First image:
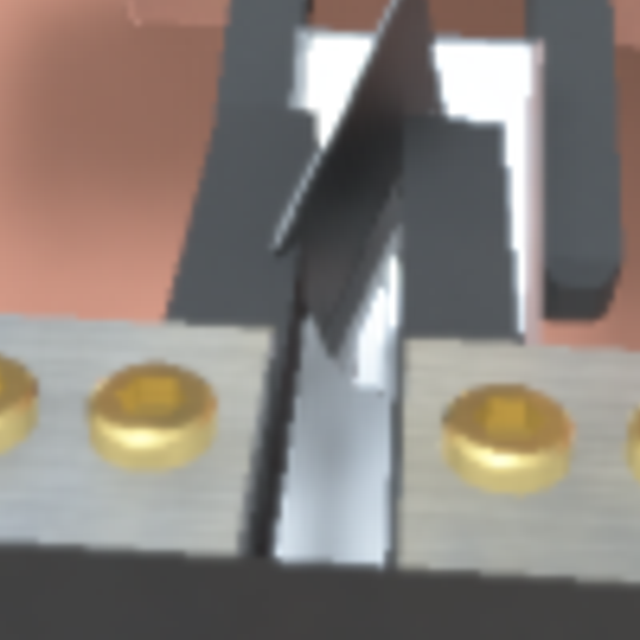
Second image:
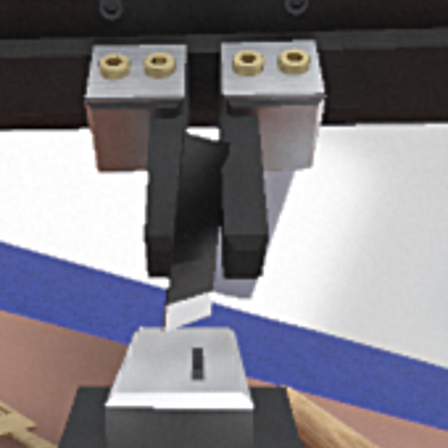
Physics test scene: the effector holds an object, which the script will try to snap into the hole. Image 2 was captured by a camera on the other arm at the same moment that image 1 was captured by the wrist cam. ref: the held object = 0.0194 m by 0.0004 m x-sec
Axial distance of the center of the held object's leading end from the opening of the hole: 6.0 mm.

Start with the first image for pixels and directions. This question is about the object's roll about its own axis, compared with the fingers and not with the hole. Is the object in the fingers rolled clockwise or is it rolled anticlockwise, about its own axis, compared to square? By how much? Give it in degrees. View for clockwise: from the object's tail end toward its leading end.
Clockwise, 21°
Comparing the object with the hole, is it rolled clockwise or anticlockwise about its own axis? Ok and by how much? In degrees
Clockwise, 21°
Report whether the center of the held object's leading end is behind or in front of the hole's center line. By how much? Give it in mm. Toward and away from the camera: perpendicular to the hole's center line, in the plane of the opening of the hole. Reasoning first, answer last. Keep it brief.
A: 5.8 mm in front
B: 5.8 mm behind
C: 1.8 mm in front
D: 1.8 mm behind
The first image: leading end at (396, 249), hole at (375, 249)
The second image: leading end at (188, 322), hole at (198, 361)
Let g be the gap along the axis, d the offset away from the first image's camera, and s the offset to the right in the first image
s ≈ 1.6 mm
In the first image it looks 0.1 mm out along the axis: 0.3 g + 0.95 d - 0.02 s = 0.1
In the second image it looks 6.3 mm out along the axis: 0.97 g - 0.25 d = 6.3
Solving: g = 6.0 mm, d = -1.8 mm
Final answer: C
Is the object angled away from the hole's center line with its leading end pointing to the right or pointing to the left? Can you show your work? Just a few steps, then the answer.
Leading end at (396, 249)
20 mm back along its center line: (365, 149)
If it were straight, that would be at (402, 151)
The difference has a component of 36.9 px to the left
At about 16.35 px/mm, that's 36.9 / 16.35 = 2.3 mm
Its tail end leans asin(2.3 / 20) = 7° that way, so its leading end points to the right
Final answer: Right
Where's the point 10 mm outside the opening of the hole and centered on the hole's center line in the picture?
(375, 207)
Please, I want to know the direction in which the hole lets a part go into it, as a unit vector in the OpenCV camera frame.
[0.02, 0.43, 0.90]
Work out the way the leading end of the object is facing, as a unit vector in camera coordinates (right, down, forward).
[0.14, 0.44, 0.89]
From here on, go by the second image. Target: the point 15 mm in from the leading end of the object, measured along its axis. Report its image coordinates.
(198, 228)
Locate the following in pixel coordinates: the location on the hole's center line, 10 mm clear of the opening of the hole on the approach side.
(198, 299)
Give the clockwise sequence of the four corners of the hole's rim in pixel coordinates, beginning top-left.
(192, 346), (203, 346), (204, 379), (192, 379)
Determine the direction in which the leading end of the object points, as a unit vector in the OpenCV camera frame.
[-0.10, 0.97, 0.23]
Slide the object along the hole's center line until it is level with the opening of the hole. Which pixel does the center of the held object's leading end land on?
(188, 358)
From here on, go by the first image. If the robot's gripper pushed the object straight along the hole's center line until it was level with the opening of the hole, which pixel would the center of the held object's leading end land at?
(395, 273)
